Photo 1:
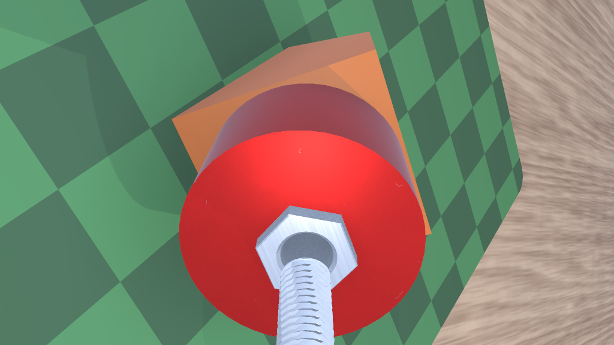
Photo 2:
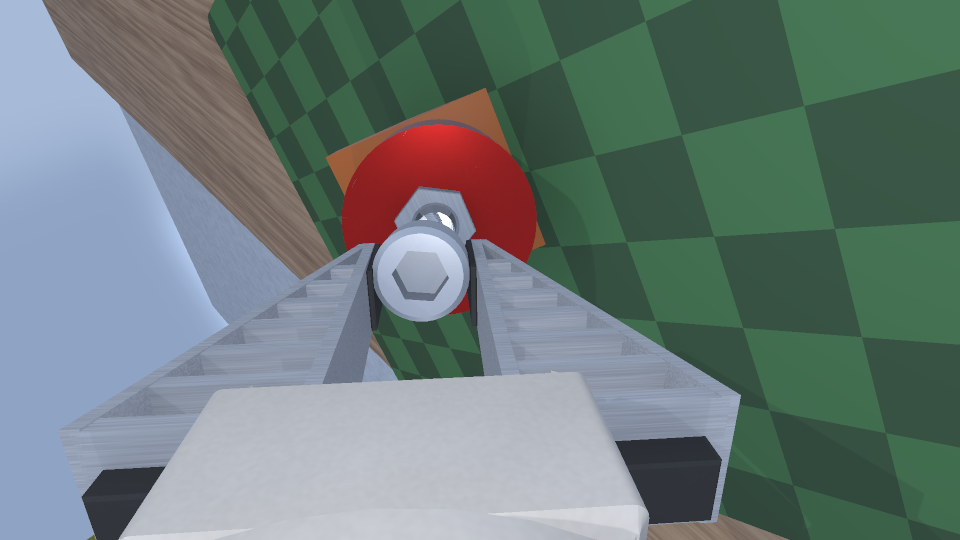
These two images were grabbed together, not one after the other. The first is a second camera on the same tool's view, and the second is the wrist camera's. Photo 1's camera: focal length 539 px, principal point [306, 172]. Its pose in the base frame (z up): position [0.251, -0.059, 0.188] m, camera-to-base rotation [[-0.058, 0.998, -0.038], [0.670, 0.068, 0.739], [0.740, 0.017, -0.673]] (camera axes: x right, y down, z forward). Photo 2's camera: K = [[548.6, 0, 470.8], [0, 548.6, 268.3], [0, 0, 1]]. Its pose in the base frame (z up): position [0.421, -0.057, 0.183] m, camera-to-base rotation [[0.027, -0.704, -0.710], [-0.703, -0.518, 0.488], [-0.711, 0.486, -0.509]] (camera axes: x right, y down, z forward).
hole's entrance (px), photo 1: [306, 257]
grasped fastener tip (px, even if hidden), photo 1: [305, 275]
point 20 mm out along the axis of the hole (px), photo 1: [304, 296]
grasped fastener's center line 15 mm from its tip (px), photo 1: [305, 311]
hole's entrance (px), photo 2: [435, 226]
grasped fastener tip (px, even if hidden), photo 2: [435, 231]
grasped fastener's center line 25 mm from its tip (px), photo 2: [432, 241]
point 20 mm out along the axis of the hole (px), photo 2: [435, 238]
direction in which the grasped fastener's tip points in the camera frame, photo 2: [-0.02, -0.20, 0.98]
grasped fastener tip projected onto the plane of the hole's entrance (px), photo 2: [435, 226]
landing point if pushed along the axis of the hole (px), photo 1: [306, 258]

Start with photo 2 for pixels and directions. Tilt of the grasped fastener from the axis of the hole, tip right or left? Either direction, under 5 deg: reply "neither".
neither

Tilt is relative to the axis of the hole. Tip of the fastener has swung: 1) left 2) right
2

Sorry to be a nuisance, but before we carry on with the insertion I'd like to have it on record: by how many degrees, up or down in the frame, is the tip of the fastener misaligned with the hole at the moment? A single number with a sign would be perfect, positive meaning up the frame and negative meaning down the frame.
-6°

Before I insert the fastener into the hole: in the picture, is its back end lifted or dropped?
Lifted

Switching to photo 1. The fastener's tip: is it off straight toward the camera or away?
Toward, by 6°.
